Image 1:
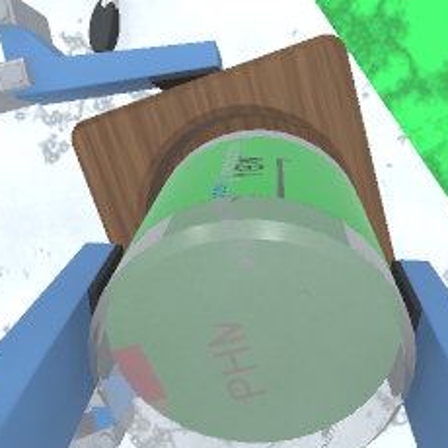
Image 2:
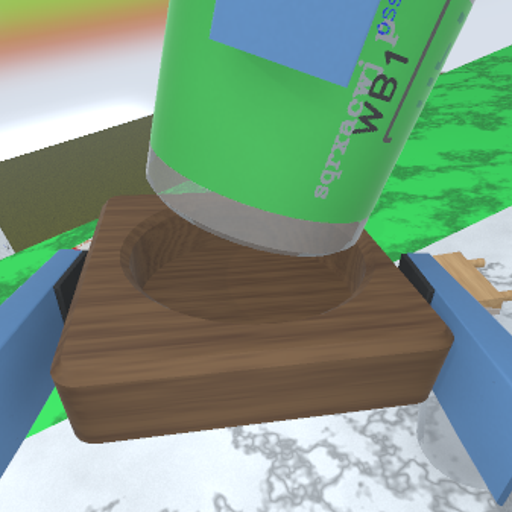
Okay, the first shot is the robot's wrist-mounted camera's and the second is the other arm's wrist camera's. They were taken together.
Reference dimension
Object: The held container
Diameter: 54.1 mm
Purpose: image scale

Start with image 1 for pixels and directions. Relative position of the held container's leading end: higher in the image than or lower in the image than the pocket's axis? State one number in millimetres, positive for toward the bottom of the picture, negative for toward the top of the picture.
1
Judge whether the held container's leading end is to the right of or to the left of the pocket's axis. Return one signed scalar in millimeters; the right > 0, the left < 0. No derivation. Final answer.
4
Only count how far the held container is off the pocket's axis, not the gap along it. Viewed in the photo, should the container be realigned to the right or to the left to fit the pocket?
Left
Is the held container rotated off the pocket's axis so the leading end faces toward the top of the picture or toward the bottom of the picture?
up
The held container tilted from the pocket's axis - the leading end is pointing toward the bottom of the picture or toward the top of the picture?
up
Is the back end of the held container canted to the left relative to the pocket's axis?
no
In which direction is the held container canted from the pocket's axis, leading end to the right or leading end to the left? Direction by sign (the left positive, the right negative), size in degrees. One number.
4
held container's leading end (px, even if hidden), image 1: x=258, y=234
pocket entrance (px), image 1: x=246, y=226
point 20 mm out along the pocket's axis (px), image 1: x=237, y=237
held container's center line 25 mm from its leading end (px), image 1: x=256, y=278
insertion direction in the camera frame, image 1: [0.10, -0.30, 0.95]
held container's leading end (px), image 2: x=254, y=203
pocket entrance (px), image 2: x=248, y=243
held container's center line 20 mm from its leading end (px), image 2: x=280, y=120
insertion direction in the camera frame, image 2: [-0.03, 0.80, 0.60]
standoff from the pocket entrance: 9 mm
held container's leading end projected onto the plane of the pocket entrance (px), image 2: x=253, y=236
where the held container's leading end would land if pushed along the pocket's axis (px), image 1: x=261, y=228
